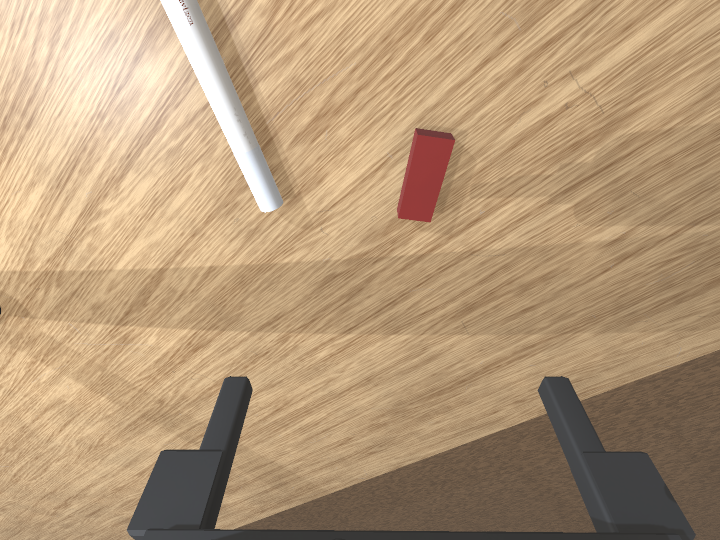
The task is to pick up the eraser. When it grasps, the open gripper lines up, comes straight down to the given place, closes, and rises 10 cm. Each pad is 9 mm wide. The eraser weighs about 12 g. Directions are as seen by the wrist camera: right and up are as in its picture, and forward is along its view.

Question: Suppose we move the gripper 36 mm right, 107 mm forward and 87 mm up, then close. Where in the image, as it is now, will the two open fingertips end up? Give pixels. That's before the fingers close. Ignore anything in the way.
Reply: (350, 204) and (513, 203)

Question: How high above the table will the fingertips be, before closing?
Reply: 3 mm

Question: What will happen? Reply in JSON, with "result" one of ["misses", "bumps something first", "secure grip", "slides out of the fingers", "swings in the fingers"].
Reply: {"result": "secure grip"}
